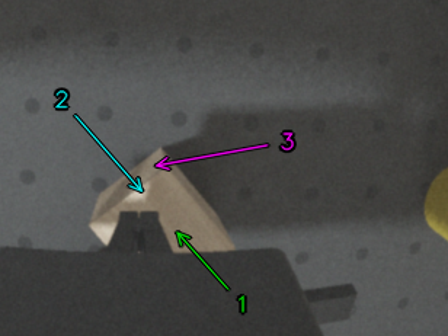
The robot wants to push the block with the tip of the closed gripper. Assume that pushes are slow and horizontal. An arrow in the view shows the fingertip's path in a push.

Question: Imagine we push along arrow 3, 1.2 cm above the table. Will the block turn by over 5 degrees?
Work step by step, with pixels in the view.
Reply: The push goes from [267, 145] to [156, 165].
In the view, it goes mostly left.
The center of mass is at [160, 220]. Projected to the push's height, it's at [159, 211].
The push's line passes above the center of mass.
Pushing left, above the center of mass, turns it counterclockwise.
Answer: Yes.
